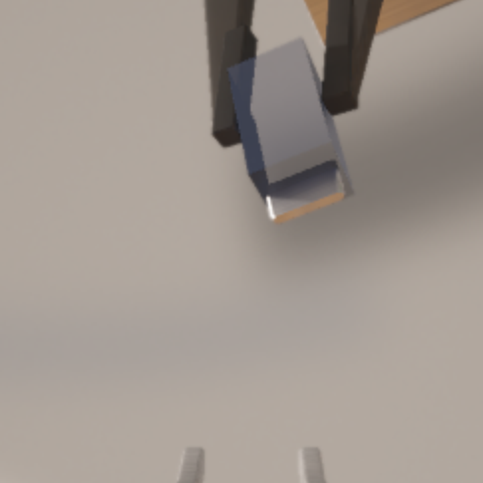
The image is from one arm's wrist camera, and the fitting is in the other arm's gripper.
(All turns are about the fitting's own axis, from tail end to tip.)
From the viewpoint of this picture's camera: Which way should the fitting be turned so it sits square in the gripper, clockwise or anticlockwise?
Anticlockwise

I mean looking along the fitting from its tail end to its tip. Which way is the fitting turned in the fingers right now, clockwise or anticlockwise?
Anticlockwise
